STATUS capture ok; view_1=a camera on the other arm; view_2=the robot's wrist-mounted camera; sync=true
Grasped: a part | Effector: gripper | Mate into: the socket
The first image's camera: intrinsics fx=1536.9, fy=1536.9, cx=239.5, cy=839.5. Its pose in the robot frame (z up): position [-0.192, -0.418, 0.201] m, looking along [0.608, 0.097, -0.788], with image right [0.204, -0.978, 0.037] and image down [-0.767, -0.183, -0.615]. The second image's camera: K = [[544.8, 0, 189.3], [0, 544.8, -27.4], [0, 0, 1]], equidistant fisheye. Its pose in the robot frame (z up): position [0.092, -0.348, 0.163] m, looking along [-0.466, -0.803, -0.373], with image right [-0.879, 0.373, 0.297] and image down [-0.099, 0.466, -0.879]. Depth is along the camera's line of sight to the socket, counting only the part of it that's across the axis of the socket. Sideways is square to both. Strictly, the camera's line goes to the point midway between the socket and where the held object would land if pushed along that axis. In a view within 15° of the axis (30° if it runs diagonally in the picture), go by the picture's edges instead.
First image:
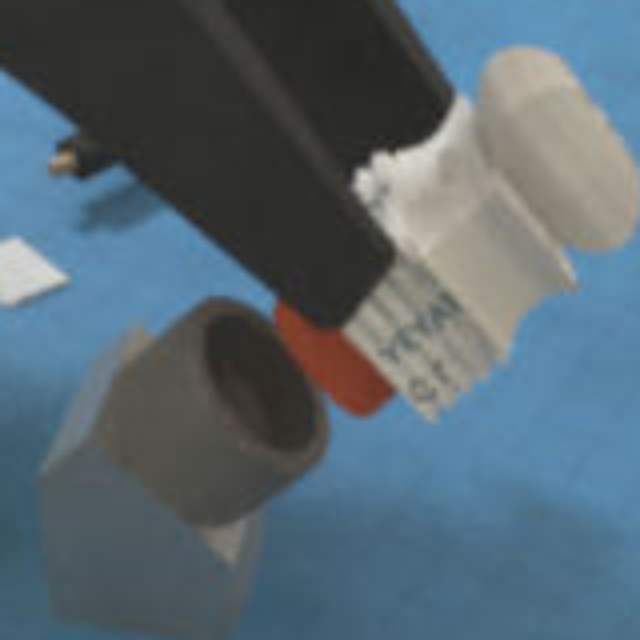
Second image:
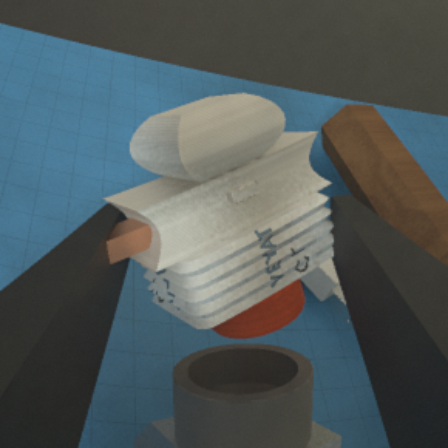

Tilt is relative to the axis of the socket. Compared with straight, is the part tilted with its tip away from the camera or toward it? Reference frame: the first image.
It's tilted with its tip toward the camera.
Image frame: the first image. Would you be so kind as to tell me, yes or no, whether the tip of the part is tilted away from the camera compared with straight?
No
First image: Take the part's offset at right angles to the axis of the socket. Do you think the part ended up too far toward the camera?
Yes
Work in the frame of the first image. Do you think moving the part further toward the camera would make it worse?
Yes
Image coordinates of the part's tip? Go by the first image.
(320, 362)
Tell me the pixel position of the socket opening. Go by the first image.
(262, 383)
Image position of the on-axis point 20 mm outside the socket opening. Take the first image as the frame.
(349, 316)
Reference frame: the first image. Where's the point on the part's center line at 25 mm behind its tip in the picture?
(442, 251)
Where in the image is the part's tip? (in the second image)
(257, 313)
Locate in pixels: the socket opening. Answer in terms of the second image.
(242, 369)
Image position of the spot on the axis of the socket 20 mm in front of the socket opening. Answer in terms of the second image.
(241, 295)
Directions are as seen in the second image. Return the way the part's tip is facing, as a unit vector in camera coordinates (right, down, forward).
[0.27, 0.95, -0.13]
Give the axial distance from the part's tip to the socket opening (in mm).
13.7
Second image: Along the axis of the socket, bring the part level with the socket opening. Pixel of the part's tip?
(258, 362)
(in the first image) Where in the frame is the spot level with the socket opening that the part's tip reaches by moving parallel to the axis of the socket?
(260, 406)
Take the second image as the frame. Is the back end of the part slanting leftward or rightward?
It slants leftward.
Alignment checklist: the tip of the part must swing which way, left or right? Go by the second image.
left
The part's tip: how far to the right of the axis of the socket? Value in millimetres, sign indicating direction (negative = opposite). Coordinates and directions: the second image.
3.7
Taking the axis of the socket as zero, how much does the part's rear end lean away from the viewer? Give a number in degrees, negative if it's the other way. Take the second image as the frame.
-9
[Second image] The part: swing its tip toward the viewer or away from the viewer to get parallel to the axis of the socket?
toward
